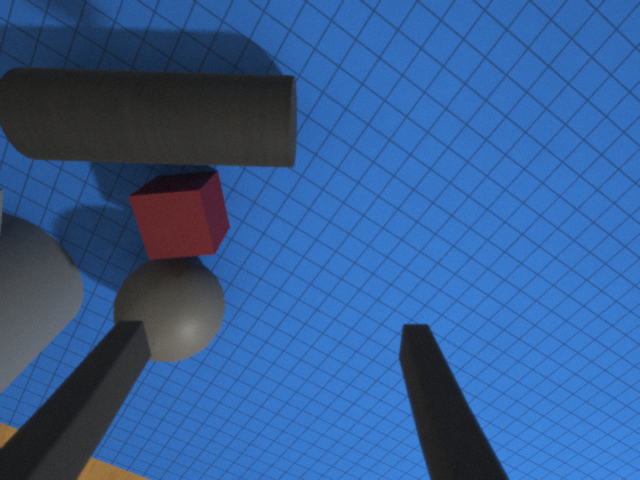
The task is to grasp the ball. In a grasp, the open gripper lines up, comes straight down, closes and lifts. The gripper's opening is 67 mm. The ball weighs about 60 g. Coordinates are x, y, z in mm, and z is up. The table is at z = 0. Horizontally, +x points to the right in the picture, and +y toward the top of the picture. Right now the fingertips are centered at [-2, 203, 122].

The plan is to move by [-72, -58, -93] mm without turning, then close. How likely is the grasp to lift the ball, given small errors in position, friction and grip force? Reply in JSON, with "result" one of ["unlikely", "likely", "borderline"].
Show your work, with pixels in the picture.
Open fingertips: [110, 308] and [231, 310]
Their height above the table: 30 mm
Way in: clear.
The fingers overlap it by 28 mm from their tips.
Width at the pads: 57 mm
Once gripped, the pads press on it head-on.
Weight: about 60 g
Center of mass: [172, 307], 1 mm horizontally from the middle of where it's gripped
The pads can hold that.
Answer: {"result": "likely"}

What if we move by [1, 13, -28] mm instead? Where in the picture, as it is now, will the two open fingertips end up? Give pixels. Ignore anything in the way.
[180, 247] and [391, 249]

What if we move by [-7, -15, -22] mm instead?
[164, 331] and [365, 333]

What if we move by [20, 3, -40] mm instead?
[249, 258] and [437, 260]

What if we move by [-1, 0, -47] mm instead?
[198, 255] and [376, 257]

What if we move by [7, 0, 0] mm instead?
[173, 339] and [427, 342]

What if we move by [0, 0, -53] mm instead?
[205, 248] and [376, 249]

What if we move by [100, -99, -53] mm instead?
[428, 424] and [563, 426]
